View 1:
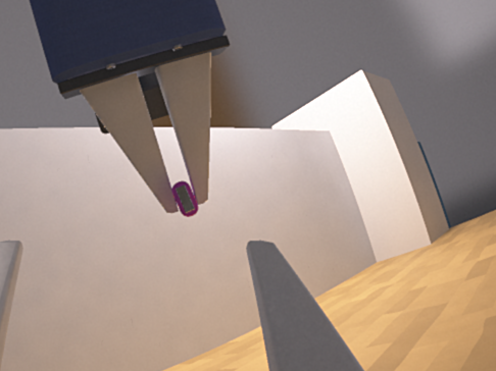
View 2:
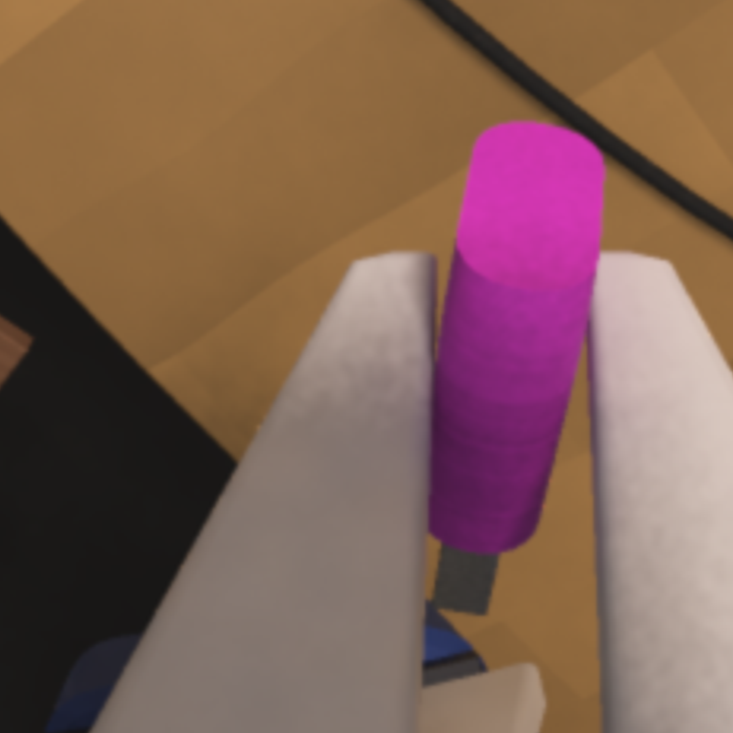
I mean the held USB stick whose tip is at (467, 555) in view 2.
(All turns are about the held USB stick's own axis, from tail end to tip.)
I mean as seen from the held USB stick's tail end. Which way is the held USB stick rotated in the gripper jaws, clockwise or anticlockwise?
Clockwise
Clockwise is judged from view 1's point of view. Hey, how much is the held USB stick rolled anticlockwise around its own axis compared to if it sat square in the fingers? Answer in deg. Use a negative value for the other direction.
5
